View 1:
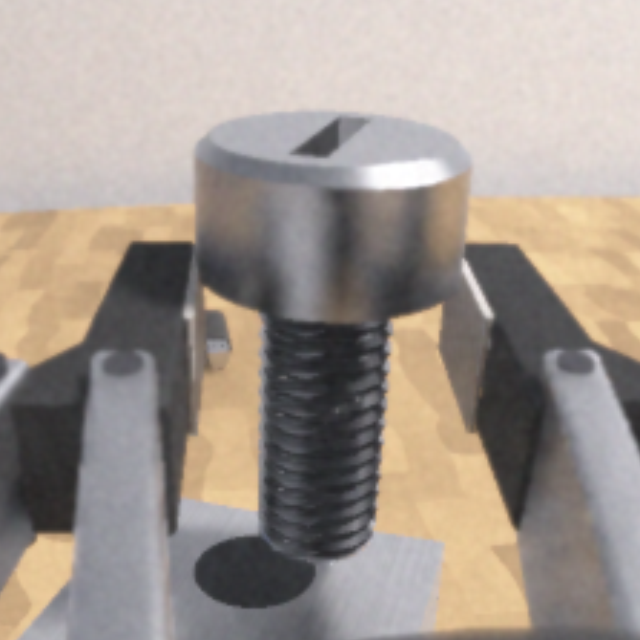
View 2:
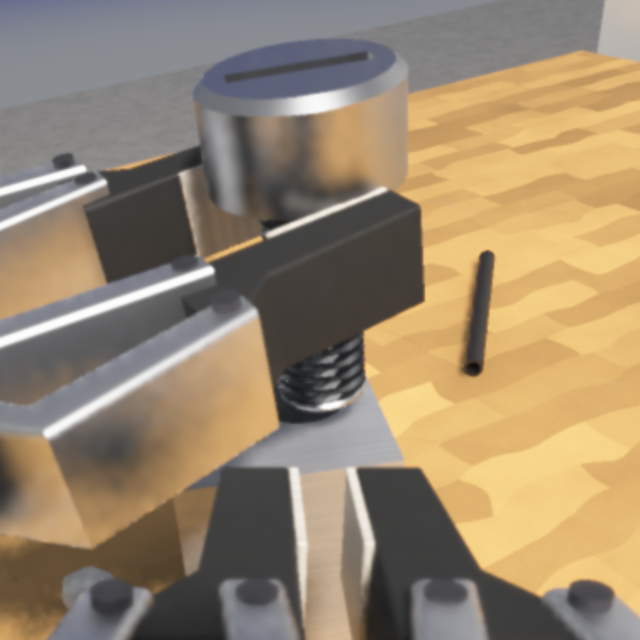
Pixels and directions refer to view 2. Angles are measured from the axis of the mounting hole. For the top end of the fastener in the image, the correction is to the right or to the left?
right
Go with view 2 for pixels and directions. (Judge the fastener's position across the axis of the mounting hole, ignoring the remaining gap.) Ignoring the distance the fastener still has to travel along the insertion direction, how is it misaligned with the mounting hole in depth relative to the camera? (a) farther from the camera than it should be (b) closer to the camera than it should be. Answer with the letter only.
b
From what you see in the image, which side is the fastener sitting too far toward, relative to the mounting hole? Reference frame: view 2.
The right
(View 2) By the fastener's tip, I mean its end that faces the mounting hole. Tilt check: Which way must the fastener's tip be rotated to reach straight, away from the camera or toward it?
The tip must be rotated 3° toward the camera.
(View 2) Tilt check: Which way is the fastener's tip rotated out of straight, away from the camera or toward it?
The tip is rotated 3° away from the camera.
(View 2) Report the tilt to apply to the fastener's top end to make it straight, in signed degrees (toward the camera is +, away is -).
-3°
